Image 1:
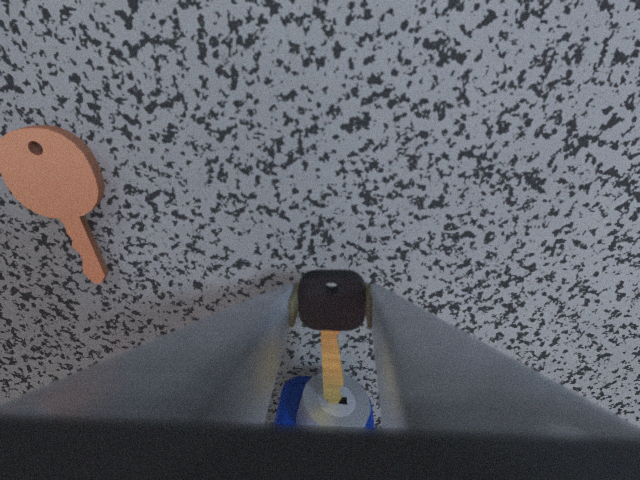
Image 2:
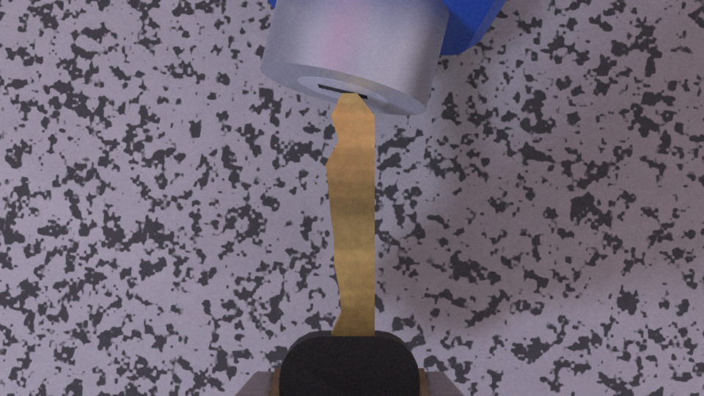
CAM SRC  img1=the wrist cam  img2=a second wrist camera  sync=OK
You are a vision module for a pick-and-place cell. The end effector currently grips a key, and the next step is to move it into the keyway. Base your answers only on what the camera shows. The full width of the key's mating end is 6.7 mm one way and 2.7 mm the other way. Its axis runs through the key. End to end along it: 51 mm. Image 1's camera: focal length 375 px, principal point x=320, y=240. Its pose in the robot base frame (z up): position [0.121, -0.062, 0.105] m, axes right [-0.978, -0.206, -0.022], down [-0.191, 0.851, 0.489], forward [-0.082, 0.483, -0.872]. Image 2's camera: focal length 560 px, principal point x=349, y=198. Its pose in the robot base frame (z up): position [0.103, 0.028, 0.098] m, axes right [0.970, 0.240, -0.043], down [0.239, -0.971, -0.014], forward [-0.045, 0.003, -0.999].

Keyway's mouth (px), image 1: x=337, y=399
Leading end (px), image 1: x=334, y=400
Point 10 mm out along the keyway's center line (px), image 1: x=344, y=379
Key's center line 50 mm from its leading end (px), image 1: x=331, y=275
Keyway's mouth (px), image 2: x=342, y=91
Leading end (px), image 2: x=349, y=94
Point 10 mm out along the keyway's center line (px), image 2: x=325, y=162
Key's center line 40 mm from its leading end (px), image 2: x=349, y=391
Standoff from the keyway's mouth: 0.4 mm
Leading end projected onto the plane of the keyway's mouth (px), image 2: x=350, y=92
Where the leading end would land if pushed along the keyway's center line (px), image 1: x=333, y=401
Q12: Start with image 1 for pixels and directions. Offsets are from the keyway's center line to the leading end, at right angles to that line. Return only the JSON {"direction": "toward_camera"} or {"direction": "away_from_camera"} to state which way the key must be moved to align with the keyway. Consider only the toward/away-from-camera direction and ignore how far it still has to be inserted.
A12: {"direction": "away_from_camera"}
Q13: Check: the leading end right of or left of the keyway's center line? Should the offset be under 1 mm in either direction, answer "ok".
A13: ok
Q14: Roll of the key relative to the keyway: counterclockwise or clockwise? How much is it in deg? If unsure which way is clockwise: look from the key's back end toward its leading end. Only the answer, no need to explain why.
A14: Clockwise, 2.5°
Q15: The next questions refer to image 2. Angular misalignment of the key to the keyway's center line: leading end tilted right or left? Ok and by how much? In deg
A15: Left, 13.8°
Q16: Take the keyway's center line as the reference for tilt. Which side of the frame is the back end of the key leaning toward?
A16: Right
